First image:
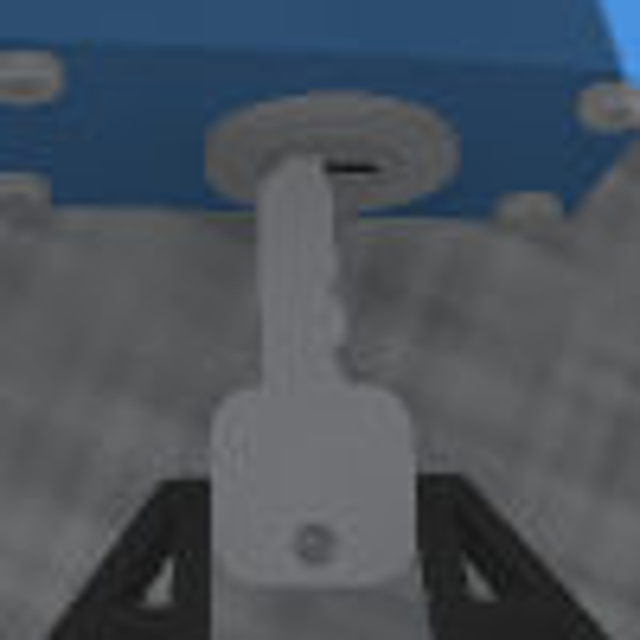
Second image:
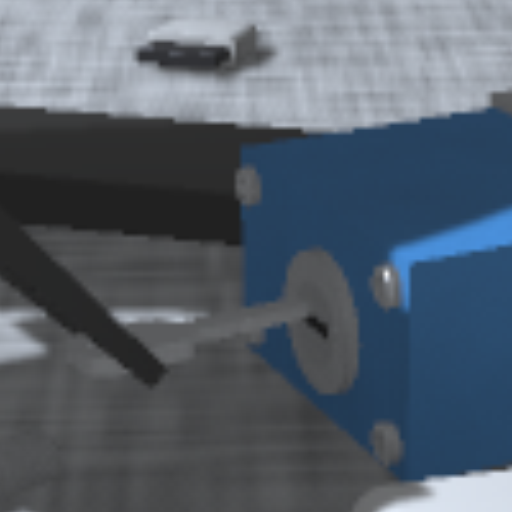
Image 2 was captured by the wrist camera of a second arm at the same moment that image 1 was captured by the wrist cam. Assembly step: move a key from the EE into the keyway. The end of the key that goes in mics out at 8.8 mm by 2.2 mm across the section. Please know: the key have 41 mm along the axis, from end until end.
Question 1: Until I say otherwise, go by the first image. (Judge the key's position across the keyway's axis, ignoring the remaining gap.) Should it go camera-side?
No.

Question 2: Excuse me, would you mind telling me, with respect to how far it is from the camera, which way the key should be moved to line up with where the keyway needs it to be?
Farther from the camera

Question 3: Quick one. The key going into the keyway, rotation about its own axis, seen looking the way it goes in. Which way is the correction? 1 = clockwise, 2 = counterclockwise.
1

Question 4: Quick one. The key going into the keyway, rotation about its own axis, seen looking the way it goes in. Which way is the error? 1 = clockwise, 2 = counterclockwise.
2

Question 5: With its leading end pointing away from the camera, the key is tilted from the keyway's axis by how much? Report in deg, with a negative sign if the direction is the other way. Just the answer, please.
-2
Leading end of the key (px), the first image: x=304, y=160
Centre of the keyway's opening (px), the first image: x=330, y=167
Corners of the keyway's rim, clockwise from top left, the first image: x=286, y=160, x=379, y=164, x=374, y=174, x=281, y=170
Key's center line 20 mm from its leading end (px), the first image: x=309, y=363
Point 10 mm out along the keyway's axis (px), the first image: x=334, y=264
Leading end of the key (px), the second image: x=306, y=307
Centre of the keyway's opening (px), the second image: x=315, y=323
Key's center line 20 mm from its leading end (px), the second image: x=196, y=332
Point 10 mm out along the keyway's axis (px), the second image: x=260, y=334
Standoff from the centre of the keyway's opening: 0 mm
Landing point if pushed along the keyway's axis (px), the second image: x=307, y=307
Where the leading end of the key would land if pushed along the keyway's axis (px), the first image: x=304, y=159

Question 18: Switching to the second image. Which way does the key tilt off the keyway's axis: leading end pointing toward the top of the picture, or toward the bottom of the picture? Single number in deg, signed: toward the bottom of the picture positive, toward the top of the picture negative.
-2
